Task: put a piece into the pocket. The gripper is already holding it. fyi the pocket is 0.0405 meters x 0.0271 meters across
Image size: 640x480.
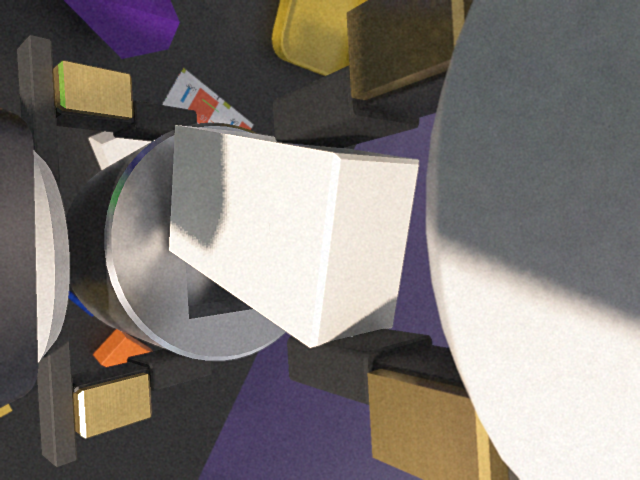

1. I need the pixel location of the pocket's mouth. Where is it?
(226,247)

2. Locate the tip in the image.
(206,189)

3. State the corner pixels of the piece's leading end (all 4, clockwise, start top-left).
(176,128), (240,134), (232,242), (171,246)

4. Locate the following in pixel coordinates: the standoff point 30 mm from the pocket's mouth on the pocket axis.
(279,245)

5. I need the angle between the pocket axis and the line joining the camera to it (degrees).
27°

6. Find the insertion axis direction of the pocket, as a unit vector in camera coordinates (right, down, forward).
[-0.61, 0.03, 0.79]

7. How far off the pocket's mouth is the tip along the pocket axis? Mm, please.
6.3 mm

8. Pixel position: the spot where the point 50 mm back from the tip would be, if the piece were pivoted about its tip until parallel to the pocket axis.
(308,162)

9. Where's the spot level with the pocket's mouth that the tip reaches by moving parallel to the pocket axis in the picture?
(197,191)

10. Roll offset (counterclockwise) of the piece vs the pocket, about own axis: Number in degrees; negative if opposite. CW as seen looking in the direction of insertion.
0

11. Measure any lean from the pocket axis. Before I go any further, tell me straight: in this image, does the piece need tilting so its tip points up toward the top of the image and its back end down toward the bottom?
No

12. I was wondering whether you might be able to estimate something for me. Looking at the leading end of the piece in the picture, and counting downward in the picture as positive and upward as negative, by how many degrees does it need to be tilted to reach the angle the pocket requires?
+16°

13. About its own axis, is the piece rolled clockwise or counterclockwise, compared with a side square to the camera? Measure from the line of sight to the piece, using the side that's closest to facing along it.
Counterclockwise

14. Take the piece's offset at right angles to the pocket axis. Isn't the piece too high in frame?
Yes

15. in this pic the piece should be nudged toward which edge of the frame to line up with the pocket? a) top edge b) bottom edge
b

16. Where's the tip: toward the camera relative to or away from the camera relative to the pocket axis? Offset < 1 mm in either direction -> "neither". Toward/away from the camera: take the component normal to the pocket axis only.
Toward

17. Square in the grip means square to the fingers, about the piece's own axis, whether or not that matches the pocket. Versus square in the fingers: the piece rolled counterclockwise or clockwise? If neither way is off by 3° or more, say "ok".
ok
